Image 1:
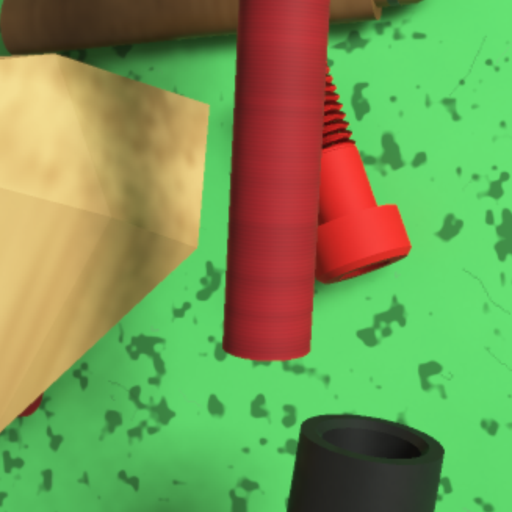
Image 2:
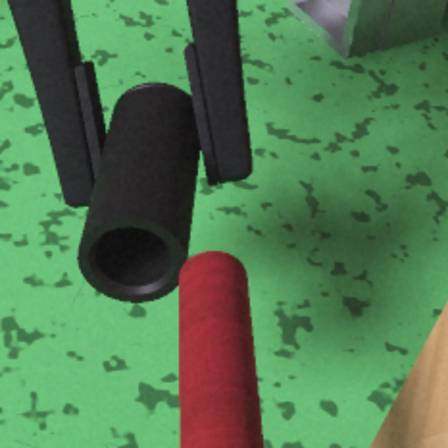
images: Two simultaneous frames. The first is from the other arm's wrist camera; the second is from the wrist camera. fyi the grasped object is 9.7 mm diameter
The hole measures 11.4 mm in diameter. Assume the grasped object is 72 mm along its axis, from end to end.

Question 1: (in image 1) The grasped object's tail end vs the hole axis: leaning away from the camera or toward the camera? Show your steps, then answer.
If it were straight, the grasped object would be seen about 77° from end-on
It's seen about 74° from end-on
Its tail end leans 77 - 74 = 3° toward the camera, so its tip points away from the camera
Final answer: toward

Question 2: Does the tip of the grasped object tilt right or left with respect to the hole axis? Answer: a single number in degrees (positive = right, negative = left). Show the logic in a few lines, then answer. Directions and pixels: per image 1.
Tip at (266, 348)
30 mm back along its center line: (280, 75)
If it were straight, that would be at (311, 79)
The difference has a component of 29.3 px left
At about 9.18 px/mm, that's 29.3 / 9.18 = 3.2 mm
Its tail end leans asin(3.2 / 30) = 6° that way, so its tip points right
Final answer: +6

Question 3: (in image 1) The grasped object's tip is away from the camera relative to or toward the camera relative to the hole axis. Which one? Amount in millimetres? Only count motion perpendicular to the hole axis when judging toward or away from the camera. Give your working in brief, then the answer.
Image 1: tip at (266, 348), hole at (372, 437)
Image 2: tip at (213, 279), hole at (132, 261)
Let g be the gap along the axis, d the offset away from image 1's camera, and s the offset to the right in image 1
s ≈ -13.3 mm
In image 1 it looks 7.3 mm out along the axis: 0.96 g + 0.29 d + 0.02 s = 7.3
In image 2 it looks 0.5 mm out along the axis: 0.66 g + 0.7 d + 0.26 s = 0.5
Solving: g = 8.6 mm, d = -2.5 mm
Final answer: toward, 2.5 mm

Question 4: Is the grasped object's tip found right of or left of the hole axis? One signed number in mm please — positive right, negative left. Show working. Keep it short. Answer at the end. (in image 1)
Tip at (266, 348), hole at (372, 437)
Gap along the axis ≈ 8.6 mm
Pushed straight in, it lands at (253, 424)
Its miss has a component of 119.2 px left
Scale that way ≈ 8.95 px/mm
Offset = 119.2 / 8.95 = 13.3 mm
Final answer: -13.3
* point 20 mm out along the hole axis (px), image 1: (401, 263)
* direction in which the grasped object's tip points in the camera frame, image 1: [-0.06, 1.00, 0.08]
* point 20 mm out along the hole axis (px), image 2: (113, 360)
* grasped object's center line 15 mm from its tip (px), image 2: (216, 350)
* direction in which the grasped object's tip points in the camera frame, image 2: [-0.05, -0.42, 0.90]
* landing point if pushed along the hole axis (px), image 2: (216, 239)
